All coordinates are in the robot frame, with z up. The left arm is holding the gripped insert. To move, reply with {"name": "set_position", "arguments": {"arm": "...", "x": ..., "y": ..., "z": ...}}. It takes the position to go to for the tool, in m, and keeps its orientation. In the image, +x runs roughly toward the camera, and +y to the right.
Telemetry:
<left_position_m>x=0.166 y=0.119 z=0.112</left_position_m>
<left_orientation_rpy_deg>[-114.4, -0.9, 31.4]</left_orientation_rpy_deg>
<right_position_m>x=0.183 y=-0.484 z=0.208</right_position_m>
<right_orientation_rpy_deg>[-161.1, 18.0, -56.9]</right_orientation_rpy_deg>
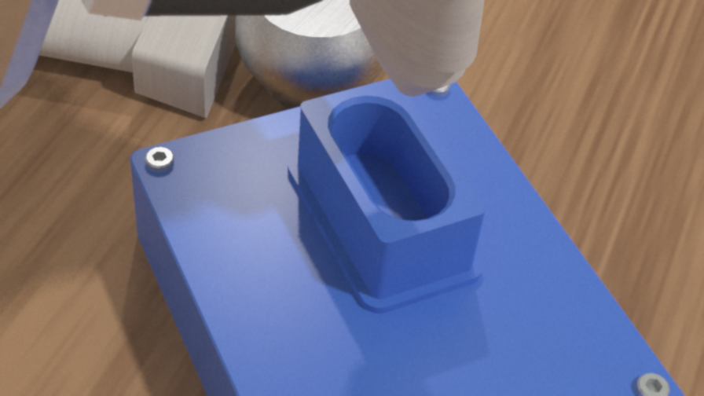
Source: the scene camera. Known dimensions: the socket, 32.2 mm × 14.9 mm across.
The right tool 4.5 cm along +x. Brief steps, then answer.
Now at x=0.183 y=-0.484 z=0.208
Move by x=0.045 y=0.000 z=0.000
x: 0.183 + 0.045 = 0.228
y: -0.484 + 0.000 = -0.484
z: 0.208 + 0.000 = 0.208
Answer: {"name": "set_position", "arguments": {"arm": "right", "x": 0.228, "y": -0.484, "z": 0.208}}
